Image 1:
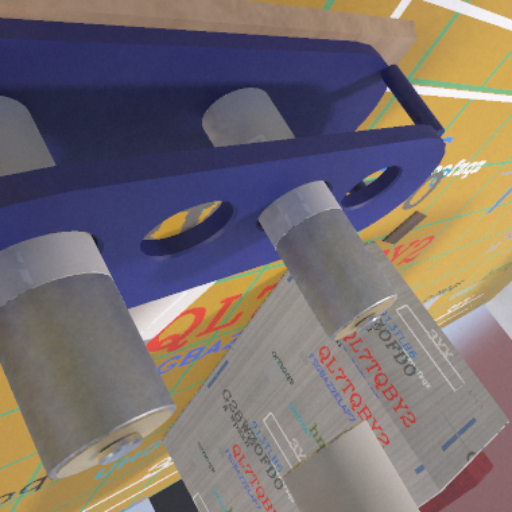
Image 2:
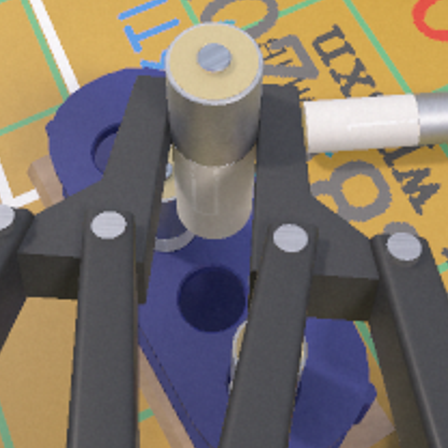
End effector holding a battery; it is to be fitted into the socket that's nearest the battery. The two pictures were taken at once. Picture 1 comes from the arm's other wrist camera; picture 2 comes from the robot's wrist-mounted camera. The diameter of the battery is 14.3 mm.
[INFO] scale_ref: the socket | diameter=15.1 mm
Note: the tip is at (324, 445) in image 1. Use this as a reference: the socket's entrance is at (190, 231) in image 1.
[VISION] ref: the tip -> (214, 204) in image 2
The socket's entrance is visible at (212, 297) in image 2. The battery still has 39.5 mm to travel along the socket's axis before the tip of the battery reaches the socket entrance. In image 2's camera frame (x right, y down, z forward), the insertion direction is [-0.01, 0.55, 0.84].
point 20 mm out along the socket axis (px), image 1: (249, 337)
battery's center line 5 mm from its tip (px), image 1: (341, 476)
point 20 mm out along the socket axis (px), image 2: (212, 264)
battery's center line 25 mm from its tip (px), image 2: (214, 142)
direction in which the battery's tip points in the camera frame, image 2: [-0.01, 0.54, 0.84]
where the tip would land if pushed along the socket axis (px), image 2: (214, 278)
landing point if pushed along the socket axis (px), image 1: (205, 235)
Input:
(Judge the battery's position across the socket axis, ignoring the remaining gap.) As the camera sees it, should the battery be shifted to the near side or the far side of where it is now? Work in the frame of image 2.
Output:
the near side
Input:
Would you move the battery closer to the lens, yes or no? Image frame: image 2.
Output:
Yes
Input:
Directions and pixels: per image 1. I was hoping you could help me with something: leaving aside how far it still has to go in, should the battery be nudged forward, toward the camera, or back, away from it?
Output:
forward
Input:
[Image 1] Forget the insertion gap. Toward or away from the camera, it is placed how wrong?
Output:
Too far away from the camera
